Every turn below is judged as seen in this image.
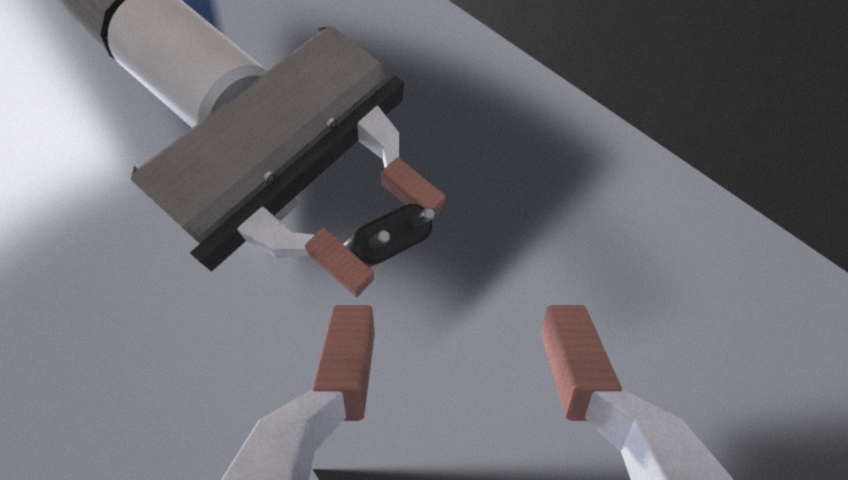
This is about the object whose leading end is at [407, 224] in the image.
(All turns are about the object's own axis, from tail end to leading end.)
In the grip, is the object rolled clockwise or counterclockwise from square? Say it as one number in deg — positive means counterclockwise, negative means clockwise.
-18
